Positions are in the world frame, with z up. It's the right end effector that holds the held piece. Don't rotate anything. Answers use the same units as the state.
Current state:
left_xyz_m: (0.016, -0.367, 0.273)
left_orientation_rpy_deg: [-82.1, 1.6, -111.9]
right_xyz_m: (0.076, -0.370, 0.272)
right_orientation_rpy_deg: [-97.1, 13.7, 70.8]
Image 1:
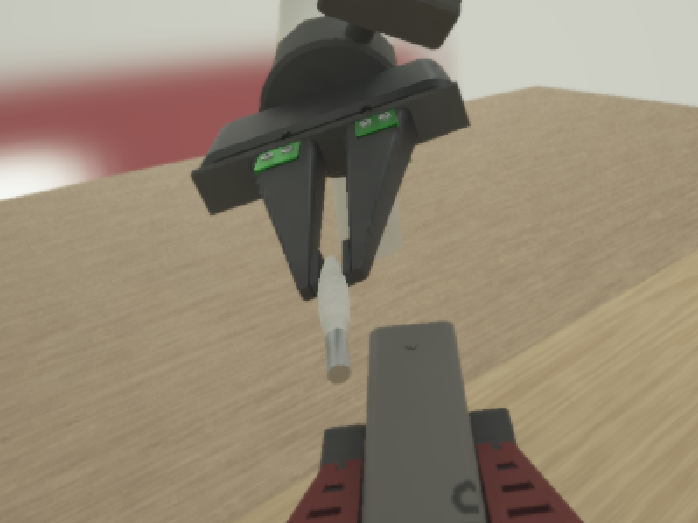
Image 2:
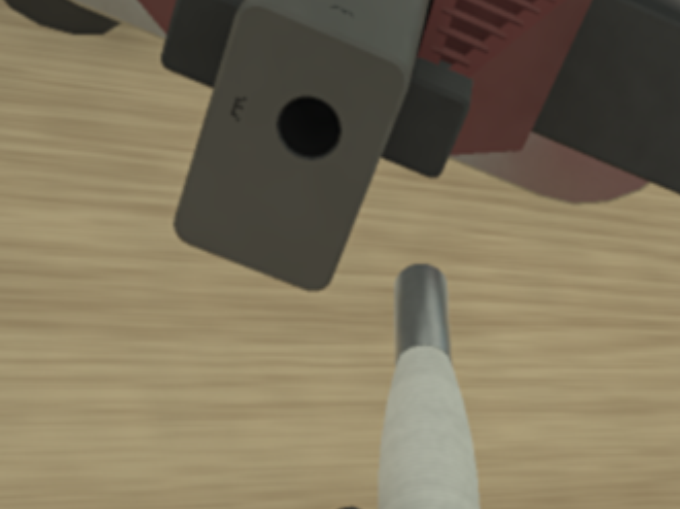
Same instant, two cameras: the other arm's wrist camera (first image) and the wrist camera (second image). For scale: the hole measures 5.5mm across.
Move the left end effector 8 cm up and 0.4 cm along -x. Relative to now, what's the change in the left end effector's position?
(-0.004, 0.000, 0.080)
